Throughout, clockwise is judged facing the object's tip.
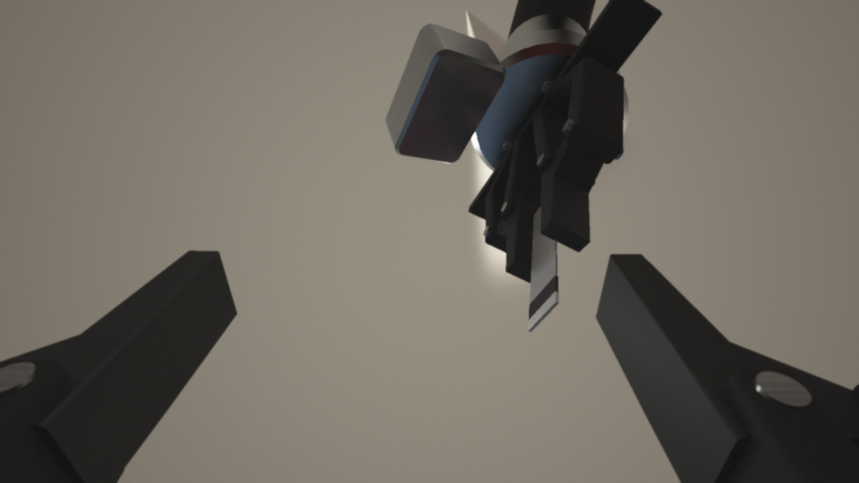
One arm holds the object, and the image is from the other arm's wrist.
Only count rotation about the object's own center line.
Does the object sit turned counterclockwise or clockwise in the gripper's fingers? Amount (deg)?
5 degrees counterclockwise
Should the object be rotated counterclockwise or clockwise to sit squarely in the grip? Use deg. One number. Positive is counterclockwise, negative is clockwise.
-5
